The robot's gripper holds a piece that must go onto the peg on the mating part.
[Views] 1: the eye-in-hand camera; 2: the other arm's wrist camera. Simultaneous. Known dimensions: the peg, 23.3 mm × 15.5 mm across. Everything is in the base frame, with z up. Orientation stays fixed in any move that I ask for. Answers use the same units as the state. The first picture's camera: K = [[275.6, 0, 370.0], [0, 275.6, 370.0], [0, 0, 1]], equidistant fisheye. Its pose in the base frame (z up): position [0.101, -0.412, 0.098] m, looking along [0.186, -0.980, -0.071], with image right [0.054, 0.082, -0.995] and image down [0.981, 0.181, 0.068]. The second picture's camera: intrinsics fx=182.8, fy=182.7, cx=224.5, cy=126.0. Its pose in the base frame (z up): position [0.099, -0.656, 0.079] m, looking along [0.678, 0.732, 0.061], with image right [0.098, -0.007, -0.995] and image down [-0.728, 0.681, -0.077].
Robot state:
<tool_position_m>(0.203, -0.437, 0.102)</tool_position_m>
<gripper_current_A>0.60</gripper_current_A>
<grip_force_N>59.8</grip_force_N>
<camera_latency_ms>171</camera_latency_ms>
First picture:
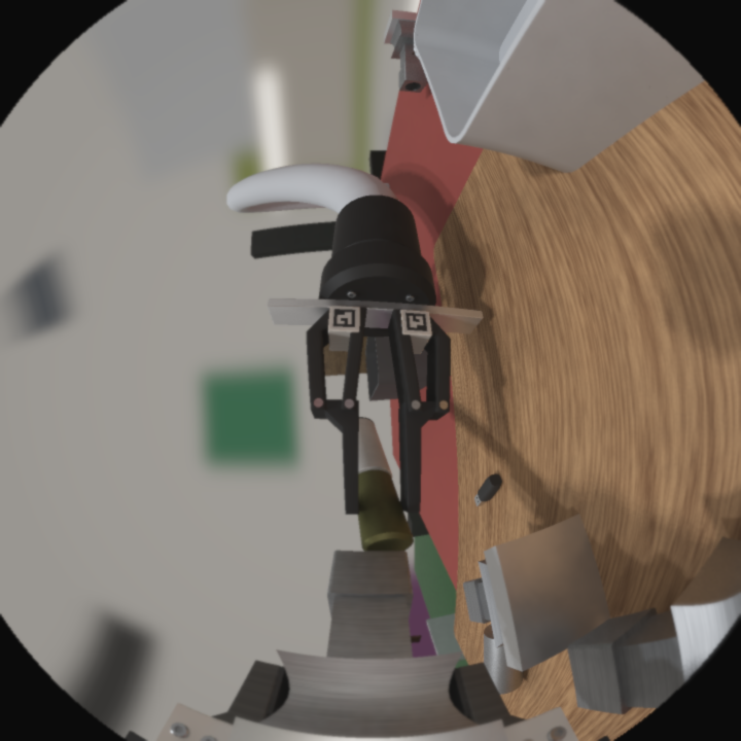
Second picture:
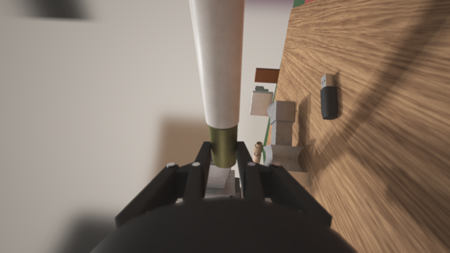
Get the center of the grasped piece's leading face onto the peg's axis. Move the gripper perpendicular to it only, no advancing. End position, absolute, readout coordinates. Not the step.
(0.194, -0.437, 0.093)
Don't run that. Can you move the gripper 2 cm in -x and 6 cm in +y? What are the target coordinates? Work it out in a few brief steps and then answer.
Now at (0.203, -0.437, 0.102)
Move by (-0.020, 0.060, 0.000)
x: 0.203 - 0.020 = 0.183
y: -0.437 + 0.060 = -0.377
z: 0.102 + 0.000 = 0.102
So: (0.183, -0.377, 0.102)
